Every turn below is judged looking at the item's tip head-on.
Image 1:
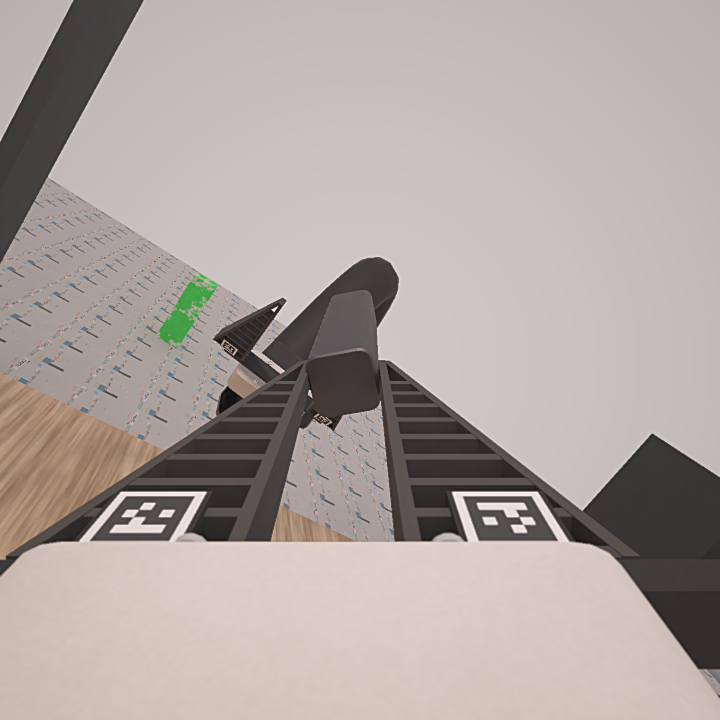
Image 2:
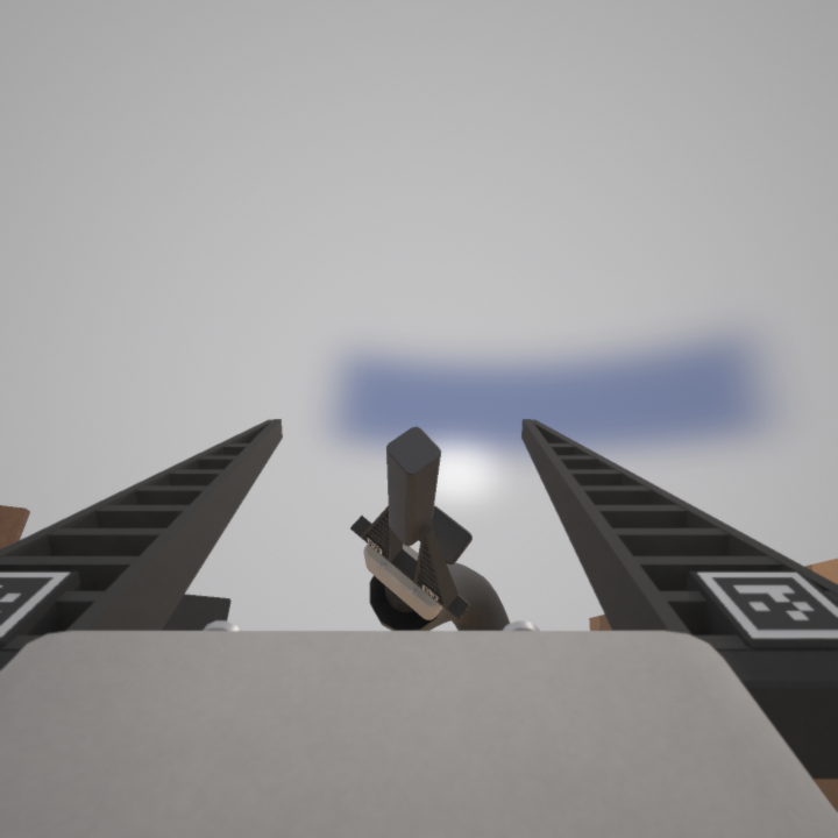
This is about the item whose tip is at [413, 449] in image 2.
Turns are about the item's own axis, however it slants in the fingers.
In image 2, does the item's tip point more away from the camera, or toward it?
Toward
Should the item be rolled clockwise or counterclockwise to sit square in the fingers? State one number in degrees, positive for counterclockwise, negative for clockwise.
11
